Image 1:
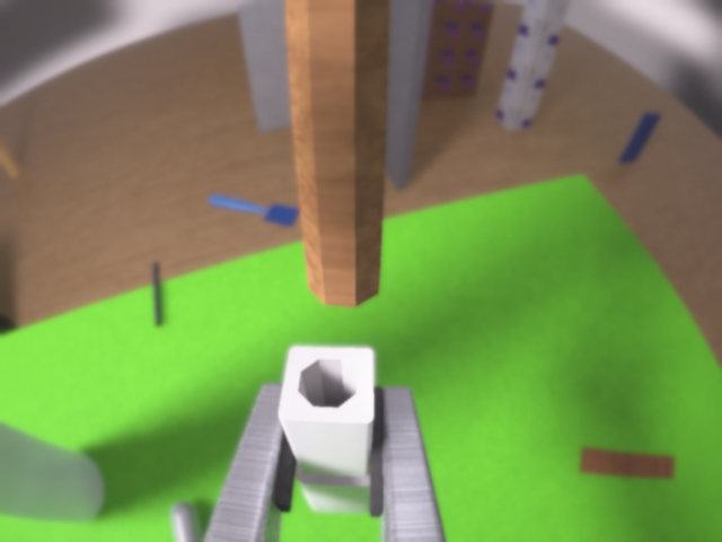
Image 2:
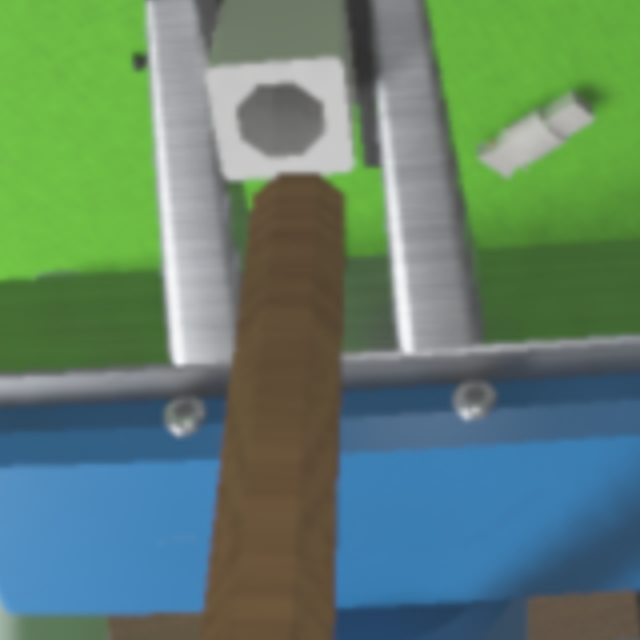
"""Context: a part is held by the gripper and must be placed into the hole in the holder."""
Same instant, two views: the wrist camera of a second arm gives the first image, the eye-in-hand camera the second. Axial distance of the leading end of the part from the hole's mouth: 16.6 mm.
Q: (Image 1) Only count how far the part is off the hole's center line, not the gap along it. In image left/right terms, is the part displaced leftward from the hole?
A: No
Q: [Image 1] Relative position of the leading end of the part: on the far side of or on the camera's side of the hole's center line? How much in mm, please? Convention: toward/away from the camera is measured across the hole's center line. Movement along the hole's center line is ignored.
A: Far side, 1.6 mm
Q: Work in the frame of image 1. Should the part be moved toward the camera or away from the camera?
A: toward the camera
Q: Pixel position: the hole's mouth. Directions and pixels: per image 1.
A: (328, 382)
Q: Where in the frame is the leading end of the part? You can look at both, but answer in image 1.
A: (345, 285)
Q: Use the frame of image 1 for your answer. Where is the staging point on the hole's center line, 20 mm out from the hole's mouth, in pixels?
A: (315, 272)
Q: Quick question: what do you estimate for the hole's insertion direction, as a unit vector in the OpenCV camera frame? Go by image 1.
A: [0.00, 0.77, 0.64]
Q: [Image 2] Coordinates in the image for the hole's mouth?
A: (281, 120)
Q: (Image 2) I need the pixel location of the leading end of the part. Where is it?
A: (300, 206)
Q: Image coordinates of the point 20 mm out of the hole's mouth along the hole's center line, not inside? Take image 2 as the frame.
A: (266, 253)
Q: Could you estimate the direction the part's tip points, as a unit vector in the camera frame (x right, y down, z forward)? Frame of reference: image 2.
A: [0.01, -0.64, 0.77]
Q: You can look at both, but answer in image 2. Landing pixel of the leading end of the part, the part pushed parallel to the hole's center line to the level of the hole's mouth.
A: (308, 100)
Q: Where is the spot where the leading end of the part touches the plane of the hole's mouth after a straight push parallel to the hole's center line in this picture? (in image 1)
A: (348, 371)
